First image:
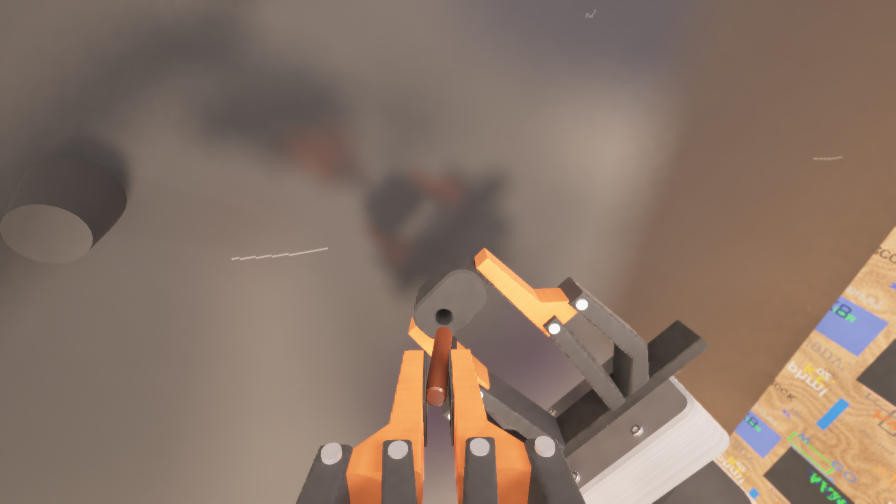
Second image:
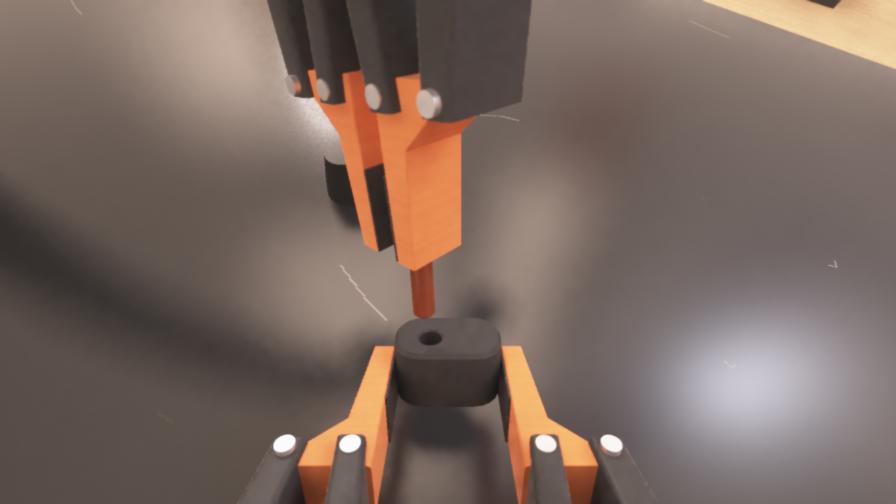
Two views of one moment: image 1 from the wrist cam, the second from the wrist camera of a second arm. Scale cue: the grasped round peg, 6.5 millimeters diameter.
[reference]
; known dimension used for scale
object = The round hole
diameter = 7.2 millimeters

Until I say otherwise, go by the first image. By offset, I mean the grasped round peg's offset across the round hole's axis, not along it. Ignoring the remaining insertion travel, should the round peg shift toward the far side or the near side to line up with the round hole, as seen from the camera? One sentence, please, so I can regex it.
It should shift toward the near side.

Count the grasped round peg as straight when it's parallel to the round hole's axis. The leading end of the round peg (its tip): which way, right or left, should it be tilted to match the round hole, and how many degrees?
Left, 3°

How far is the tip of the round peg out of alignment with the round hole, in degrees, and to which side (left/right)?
3 degrees, right
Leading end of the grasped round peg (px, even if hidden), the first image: (443, 333)
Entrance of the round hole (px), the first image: (443, 317)
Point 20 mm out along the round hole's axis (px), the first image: (443, 341)
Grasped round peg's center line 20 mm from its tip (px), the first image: (440, 361)
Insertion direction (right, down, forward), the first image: [0.00, -0.27, 0.96]
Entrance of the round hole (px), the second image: (430, 337)
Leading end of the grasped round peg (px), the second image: (424, 313)
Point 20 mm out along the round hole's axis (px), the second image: (429, 280)
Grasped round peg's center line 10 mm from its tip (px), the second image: (422, 283)
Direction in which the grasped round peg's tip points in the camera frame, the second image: [0.04, 0.92, 0.38]
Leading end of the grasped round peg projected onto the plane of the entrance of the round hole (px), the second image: (425, 340)
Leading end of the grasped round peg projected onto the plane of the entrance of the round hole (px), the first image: (444, 322)

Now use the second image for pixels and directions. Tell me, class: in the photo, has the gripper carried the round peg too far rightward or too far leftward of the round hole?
It has carried it too far leftward.

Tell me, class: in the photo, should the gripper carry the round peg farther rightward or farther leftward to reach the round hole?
It should carry it farther rightward.
